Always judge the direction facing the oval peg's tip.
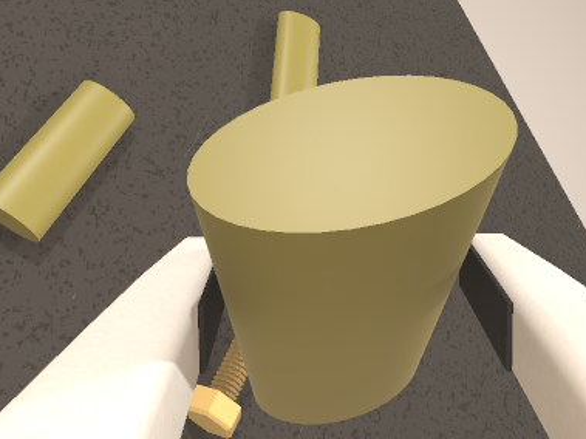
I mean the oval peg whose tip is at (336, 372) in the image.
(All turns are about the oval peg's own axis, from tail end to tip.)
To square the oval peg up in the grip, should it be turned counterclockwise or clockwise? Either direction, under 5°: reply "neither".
counterclockwise

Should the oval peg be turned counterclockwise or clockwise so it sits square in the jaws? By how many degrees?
13° counterclockwise
